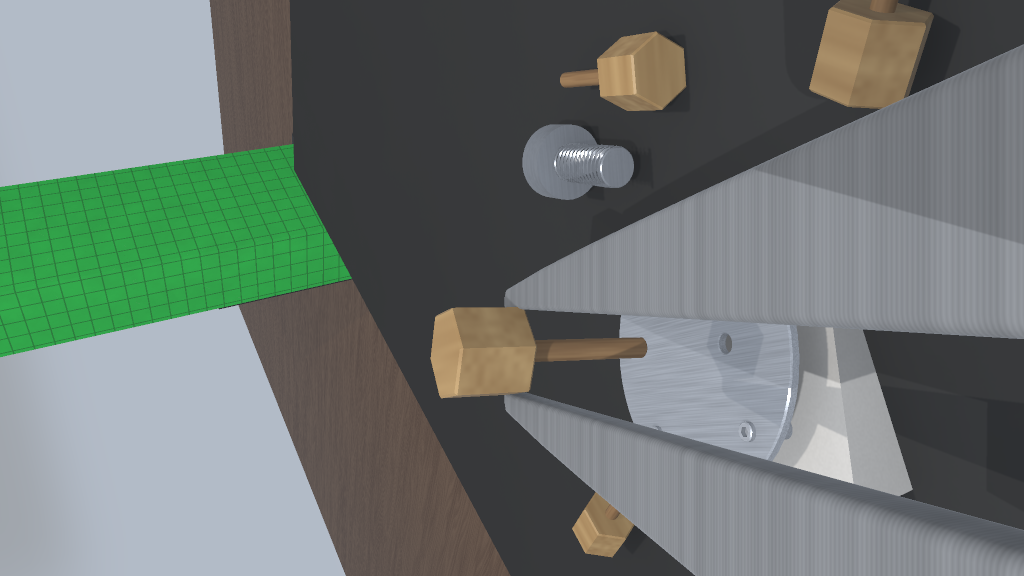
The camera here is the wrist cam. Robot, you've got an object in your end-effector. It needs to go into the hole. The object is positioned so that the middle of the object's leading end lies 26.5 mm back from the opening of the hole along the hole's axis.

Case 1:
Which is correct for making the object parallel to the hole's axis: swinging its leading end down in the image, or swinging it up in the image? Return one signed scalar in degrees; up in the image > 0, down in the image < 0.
0
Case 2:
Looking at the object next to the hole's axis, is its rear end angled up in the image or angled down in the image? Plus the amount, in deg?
0°
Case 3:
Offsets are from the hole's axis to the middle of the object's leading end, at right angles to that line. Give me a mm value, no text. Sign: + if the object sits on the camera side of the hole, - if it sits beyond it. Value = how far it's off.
5.3
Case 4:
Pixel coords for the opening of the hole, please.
[724, 343]
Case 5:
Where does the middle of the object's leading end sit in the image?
[642, 347]
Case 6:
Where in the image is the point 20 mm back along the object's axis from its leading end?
[560, 350]
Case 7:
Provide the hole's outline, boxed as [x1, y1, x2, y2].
[718, 333, 731, 354]
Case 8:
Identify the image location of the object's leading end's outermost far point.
[637, 347]
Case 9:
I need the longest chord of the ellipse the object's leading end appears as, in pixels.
21
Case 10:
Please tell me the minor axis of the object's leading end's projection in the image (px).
11
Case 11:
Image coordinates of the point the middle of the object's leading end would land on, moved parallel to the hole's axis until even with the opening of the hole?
[739, 344]
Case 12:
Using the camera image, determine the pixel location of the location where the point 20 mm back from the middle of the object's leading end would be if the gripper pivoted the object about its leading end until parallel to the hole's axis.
[561, 349]
